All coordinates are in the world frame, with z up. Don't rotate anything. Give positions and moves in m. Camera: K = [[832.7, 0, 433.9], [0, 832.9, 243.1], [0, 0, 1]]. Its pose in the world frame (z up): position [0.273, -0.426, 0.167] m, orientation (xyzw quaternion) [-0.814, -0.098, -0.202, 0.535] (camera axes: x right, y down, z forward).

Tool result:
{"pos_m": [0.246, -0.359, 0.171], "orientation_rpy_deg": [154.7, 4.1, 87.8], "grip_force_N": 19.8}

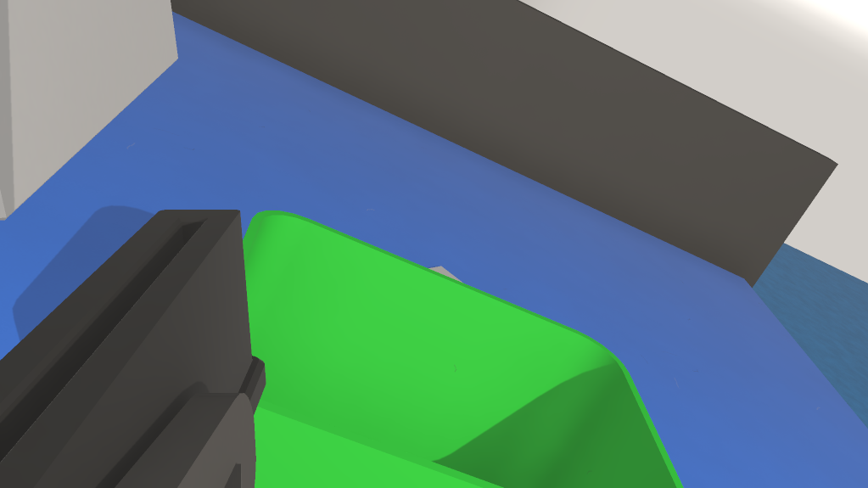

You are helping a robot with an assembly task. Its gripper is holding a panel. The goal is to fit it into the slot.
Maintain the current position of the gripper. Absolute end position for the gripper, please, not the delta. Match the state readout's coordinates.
[0.246, -0.359, 0.171]
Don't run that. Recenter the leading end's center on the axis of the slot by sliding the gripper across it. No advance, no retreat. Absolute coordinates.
[0.244, -0.357, 0.170]
